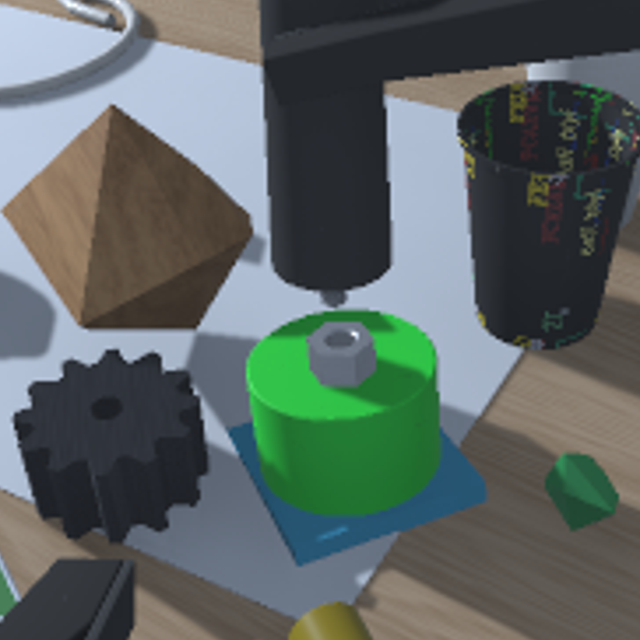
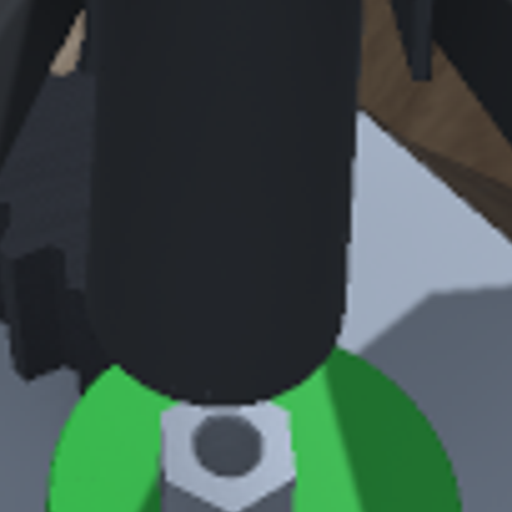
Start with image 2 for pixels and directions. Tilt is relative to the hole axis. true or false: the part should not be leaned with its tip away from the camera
true
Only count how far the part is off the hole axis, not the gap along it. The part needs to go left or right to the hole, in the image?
Right
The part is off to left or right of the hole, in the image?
Left
